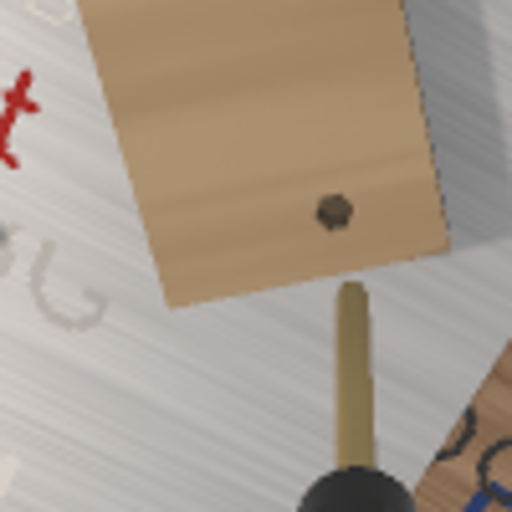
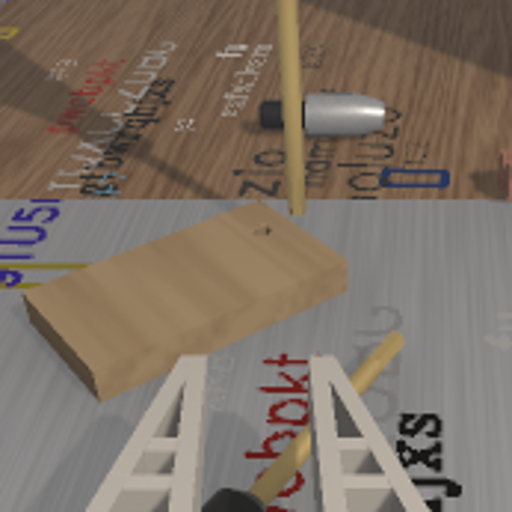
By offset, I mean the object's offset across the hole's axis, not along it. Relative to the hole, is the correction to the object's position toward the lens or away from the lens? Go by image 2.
Toward the lens
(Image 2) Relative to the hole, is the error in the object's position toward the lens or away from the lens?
Away from the lens
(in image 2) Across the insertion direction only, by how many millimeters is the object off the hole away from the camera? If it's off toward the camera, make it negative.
+5.2 mm
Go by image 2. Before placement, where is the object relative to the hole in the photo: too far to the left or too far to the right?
It's too far to the right.
